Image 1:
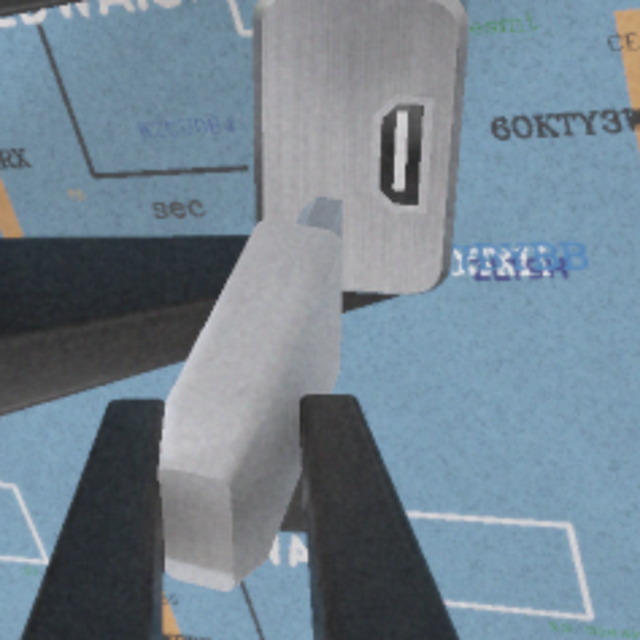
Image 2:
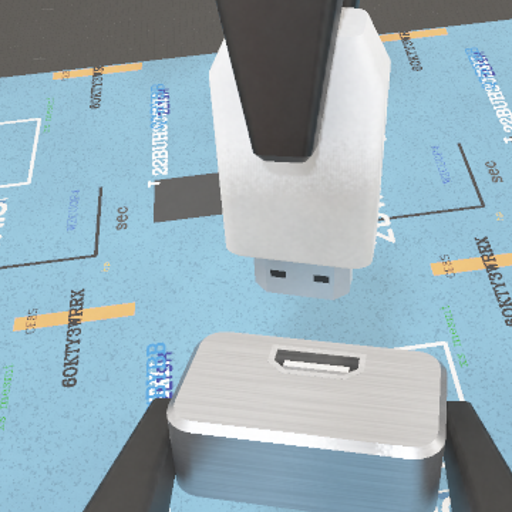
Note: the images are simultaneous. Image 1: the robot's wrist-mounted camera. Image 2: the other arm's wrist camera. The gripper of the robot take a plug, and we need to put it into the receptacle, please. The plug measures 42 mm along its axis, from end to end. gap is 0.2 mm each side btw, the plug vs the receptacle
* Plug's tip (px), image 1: (322, 247)
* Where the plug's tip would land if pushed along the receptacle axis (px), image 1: (335, 145)
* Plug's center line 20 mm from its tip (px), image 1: (269, 366)
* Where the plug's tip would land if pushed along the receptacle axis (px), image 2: (303, 393)
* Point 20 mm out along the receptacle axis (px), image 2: (316, 264)
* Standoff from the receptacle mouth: 21.2 mm

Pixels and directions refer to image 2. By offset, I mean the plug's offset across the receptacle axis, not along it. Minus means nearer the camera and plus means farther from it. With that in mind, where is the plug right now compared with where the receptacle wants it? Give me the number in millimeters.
-7.6 mm
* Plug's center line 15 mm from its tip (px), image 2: (302, 208)
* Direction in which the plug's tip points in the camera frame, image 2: [-0.01, 0.72, 0.69]
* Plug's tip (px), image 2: (302, 286)
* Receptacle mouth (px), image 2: (316, 362)
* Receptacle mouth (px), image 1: (400, 155)

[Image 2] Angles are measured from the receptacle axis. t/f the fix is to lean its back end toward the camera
false

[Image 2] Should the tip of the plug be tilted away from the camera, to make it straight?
No

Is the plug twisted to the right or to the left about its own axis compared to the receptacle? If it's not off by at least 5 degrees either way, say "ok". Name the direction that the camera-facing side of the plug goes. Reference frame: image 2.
ok
